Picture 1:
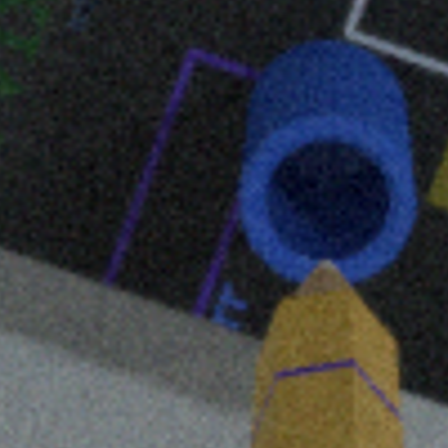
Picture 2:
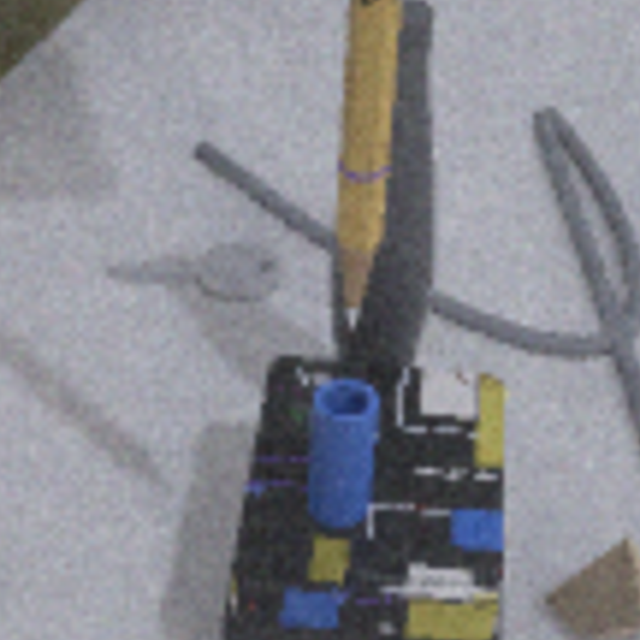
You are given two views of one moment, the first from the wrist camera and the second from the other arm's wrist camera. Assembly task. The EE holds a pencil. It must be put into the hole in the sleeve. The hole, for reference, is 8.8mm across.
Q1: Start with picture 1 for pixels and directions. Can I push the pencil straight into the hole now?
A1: Yes. It's lined up and straight, so push it straight in.
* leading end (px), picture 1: x=325, y=264
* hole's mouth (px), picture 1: x=327, y=203
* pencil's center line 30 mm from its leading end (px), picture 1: x=326, y=404
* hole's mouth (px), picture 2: x=345, y=398
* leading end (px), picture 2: x=351, y=326
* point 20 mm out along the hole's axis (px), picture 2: x=351, y=315
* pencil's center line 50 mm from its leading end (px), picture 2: x=368, y=88
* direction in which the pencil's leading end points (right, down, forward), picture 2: [-0.05, 0.76, 0.64]
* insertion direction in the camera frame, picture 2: [-0.05, 0.77, 0.64]
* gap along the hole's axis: 17.3 mm
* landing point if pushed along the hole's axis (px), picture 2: x=346, y=398
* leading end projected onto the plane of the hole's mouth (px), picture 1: x=325, y=201
